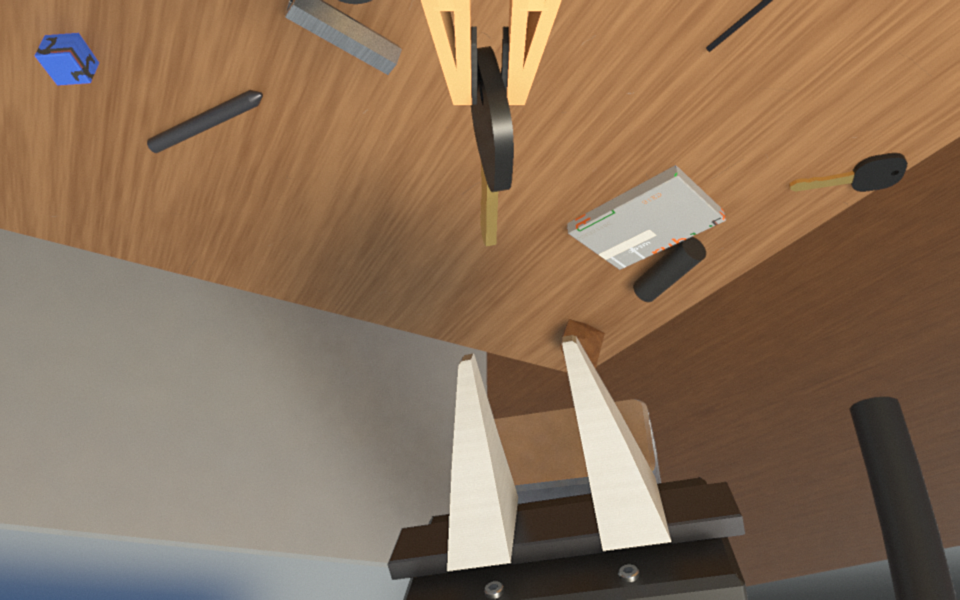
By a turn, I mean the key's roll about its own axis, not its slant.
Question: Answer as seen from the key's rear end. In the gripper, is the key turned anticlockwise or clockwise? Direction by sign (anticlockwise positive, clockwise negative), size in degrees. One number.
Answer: +12
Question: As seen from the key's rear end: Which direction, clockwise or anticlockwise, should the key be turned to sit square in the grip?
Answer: Clockwise
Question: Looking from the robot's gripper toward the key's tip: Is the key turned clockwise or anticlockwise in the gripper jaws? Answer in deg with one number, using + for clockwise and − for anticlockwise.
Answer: -12
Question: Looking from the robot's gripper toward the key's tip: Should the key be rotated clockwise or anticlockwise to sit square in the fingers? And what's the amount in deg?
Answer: 12° clockwise
